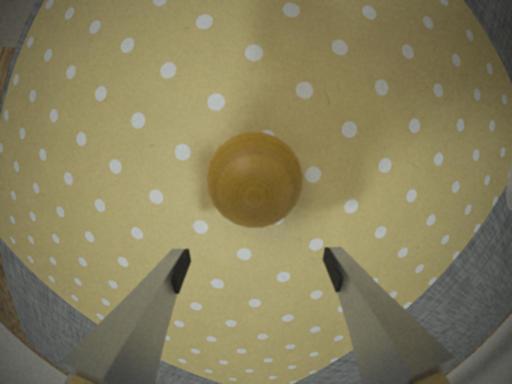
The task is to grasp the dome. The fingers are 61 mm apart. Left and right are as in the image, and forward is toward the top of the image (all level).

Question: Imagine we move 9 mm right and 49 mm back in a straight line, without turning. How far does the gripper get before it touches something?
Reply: All the way
